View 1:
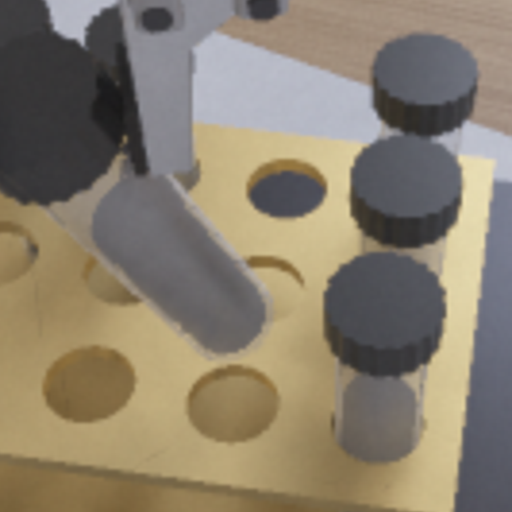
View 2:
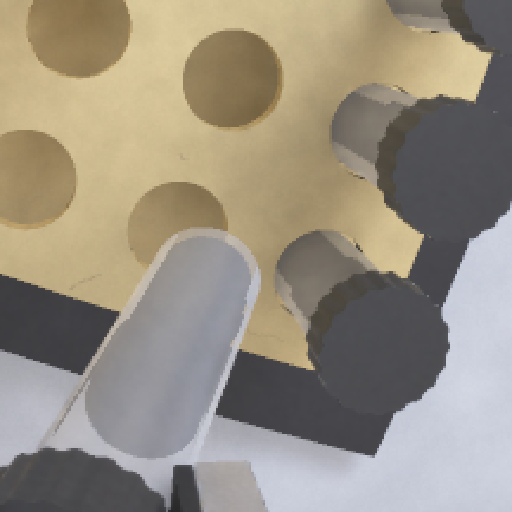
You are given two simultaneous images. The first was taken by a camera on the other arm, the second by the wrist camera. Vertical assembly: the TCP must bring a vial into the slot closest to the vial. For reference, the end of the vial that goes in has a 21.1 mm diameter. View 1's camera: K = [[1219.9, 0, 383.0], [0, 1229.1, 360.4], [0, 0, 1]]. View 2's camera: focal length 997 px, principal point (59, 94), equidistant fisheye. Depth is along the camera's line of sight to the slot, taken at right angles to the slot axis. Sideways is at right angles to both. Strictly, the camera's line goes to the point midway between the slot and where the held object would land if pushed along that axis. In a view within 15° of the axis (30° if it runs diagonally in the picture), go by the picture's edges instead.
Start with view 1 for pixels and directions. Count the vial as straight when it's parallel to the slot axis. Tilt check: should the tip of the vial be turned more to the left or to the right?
left
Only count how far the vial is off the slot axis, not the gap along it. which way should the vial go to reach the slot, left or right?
left
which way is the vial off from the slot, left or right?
right
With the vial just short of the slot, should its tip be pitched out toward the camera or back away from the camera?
Out toward the camera
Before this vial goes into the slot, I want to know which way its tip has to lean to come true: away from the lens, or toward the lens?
Toward the lens
